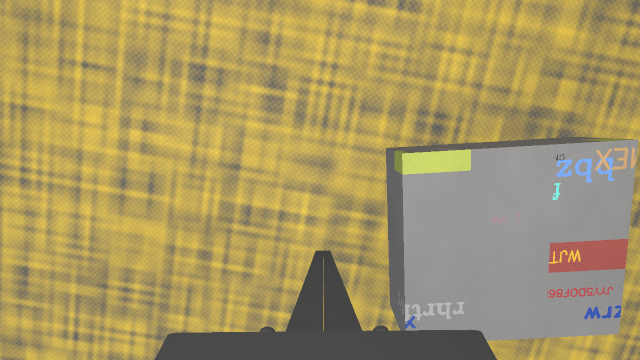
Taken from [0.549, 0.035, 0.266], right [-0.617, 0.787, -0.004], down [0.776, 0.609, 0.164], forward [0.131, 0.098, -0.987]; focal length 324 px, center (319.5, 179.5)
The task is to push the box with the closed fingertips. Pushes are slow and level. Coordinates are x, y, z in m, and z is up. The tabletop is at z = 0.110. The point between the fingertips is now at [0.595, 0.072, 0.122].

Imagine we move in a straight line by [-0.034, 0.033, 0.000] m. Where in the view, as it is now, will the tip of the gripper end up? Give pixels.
[423, 241]

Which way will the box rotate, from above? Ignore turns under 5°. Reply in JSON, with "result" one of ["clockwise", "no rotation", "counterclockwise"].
{"result": "no rotation"}
